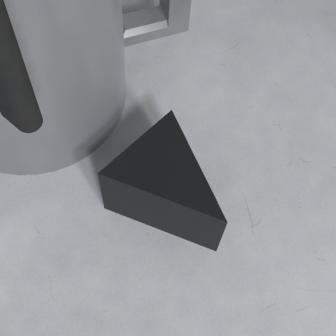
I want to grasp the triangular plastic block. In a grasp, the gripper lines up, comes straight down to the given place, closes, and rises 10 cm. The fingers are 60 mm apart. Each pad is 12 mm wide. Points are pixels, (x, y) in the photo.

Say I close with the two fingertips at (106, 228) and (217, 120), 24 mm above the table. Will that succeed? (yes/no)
yes
